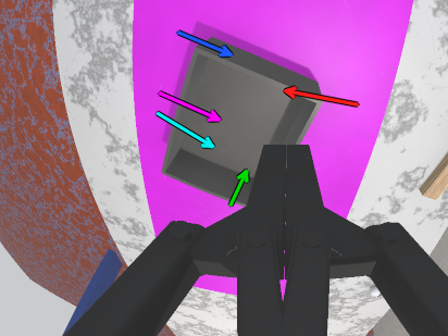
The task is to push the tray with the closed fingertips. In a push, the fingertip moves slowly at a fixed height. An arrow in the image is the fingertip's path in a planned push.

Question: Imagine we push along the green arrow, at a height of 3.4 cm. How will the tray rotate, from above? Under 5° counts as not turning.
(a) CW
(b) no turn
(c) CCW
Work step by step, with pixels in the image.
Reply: The push goes from (230, 204) to (246, 171).
In the image, it goes mostly up.
The center of mass is at (237, 126). Projected to the push's height, it's at (233, 135).
The push's line passes right of the center of mass.
Pushing up, right of the center of mass, turns it counterclockwise.
Answer: c
